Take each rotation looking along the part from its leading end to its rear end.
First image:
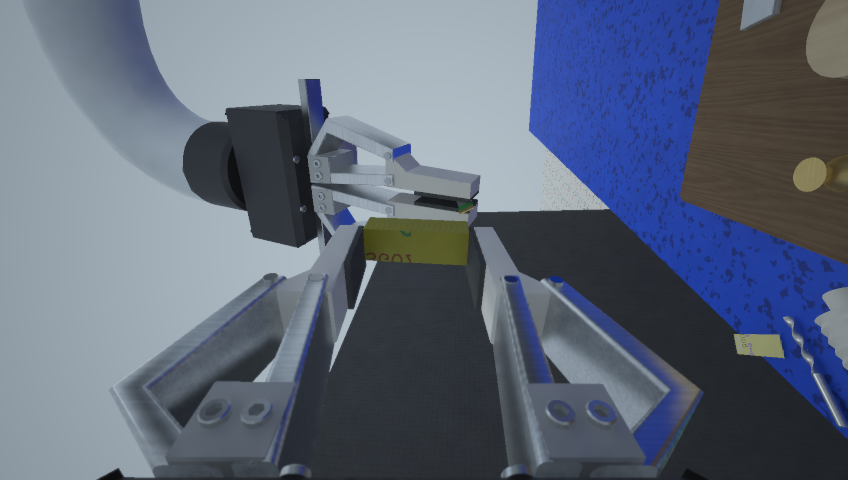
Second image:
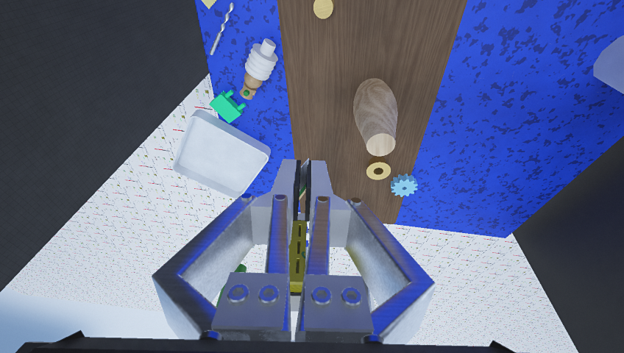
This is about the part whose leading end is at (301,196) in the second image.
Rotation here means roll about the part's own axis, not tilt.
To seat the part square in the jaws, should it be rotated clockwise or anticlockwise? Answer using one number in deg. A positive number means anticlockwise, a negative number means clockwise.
-28.3

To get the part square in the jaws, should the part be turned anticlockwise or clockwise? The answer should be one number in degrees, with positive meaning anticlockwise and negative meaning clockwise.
-28.3

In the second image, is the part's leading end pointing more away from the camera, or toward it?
away
